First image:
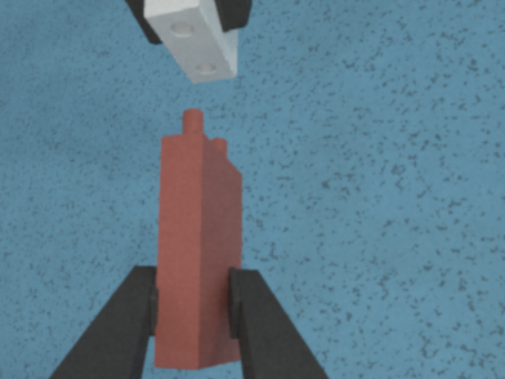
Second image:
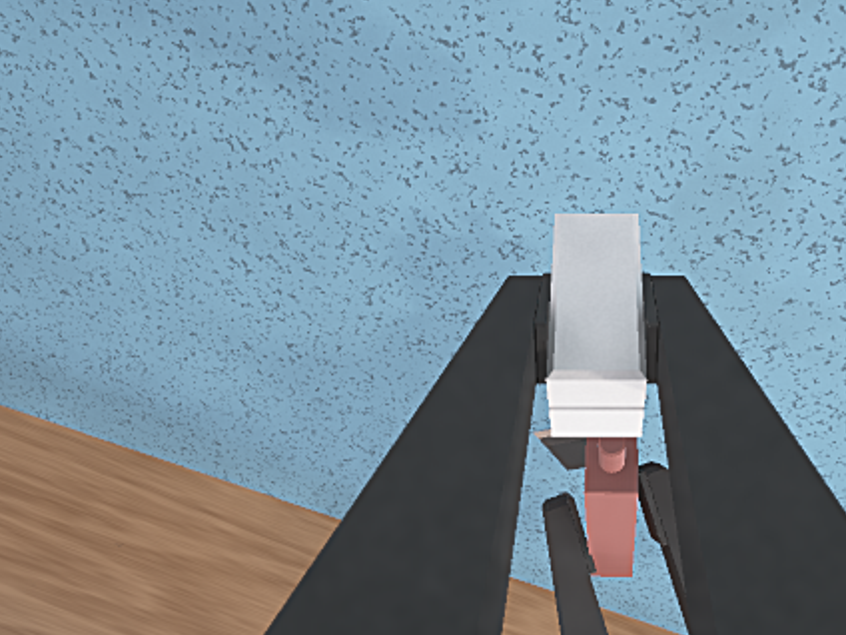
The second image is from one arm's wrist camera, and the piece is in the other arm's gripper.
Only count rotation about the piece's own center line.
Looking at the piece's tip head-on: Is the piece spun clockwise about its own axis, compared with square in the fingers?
Yes

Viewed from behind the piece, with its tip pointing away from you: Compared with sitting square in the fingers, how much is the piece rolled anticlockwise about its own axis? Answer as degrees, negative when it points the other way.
22.7

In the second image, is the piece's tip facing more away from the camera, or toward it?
Toward

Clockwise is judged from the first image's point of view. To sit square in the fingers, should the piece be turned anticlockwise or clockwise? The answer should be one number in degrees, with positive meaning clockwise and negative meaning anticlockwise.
22.7
